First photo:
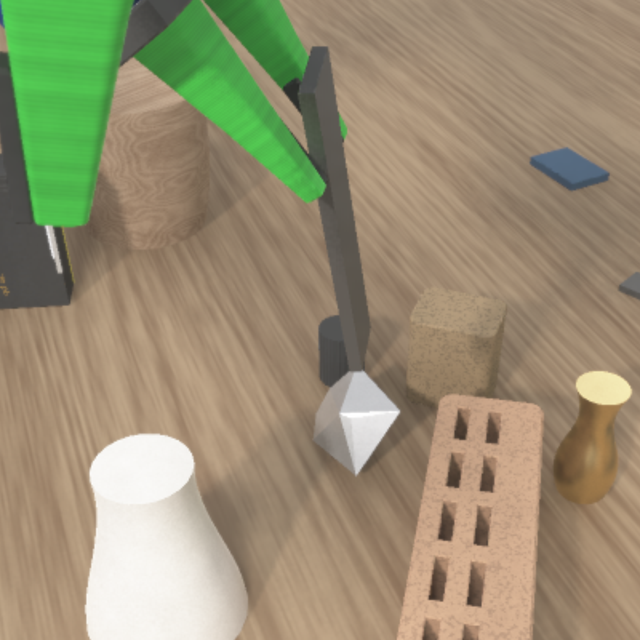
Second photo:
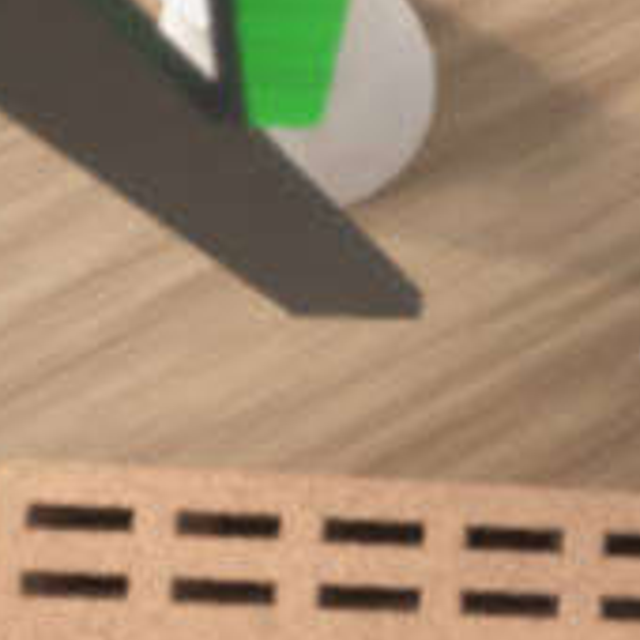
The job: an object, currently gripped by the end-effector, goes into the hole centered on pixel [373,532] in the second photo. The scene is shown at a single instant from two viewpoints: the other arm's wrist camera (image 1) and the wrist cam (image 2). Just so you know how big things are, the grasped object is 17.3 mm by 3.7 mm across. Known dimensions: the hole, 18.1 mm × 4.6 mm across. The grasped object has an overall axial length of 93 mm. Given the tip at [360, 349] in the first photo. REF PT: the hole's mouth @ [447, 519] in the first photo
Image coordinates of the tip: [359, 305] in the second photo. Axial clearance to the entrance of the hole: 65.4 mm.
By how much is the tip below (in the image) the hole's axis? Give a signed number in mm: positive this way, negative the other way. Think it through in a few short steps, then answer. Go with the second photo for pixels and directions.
Tip at [359, 305], hole at [373, 532]
Gap along the axis ≈ 65.4 mm
Pushed straight in, it lands at [389, 363]
Its miss has a component of 169.6 px up in the image
Scale that way ≈ 5.54 px/mm
Offset = 169.6 / 5.54 = 30.6 mm
=> -30.6

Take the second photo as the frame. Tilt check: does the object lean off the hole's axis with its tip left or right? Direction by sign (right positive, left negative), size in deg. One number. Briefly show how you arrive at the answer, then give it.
Tip at [359, 305]
50 mm back along its center line: [199, 172]
If it were straight, that would be at [316, 222]
The difference has a component of 120.7 px left
At about 10.67 px/mm, that's 120.7 / 10.67 = 11.3 mm
Its rear end leans asin(11.3 / 50) = 13° that way, so its tip points right
=> 13

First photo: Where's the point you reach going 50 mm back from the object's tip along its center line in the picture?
[338, 219]

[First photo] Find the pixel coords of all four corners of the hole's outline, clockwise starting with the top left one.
[443, 500], [457, 501], [451, 540], [437, 538]

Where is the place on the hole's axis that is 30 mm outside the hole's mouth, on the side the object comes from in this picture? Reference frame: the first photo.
[454, 453]

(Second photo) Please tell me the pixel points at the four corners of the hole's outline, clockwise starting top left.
[323, 517], [425, 522], [424, 548], [321, 543]

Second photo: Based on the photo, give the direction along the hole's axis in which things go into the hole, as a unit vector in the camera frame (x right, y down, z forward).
[-0.12, 0.08, 0.99]

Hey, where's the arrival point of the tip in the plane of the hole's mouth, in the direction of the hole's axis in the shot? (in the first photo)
[357, 505]
